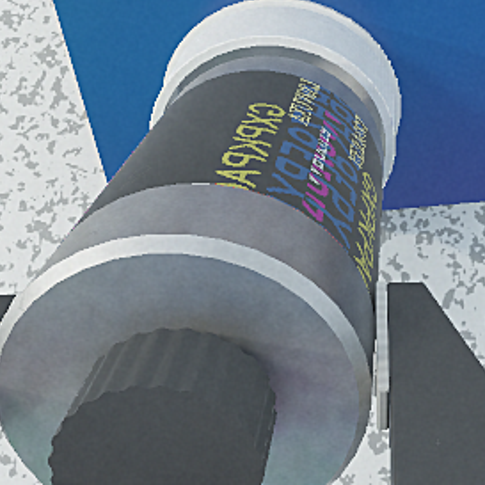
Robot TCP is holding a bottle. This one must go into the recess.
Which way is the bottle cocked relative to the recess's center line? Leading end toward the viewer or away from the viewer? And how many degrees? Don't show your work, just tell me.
Away, 6°
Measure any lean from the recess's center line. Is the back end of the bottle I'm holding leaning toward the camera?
Yes.
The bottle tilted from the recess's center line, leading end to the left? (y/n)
No
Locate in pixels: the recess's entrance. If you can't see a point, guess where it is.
x=274, y=146
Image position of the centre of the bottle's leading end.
x=273, y=158
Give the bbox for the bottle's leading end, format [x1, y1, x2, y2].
[168, 60, 376, 247]
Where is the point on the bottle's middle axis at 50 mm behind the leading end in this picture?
x=233, y=264
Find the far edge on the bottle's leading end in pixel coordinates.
x=252, y=245
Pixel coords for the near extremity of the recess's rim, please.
x=297, y=48
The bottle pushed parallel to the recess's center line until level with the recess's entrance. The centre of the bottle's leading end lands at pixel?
x=275, y=147
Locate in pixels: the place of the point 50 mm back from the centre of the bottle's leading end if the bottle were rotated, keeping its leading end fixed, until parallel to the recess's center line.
x=243, y=288
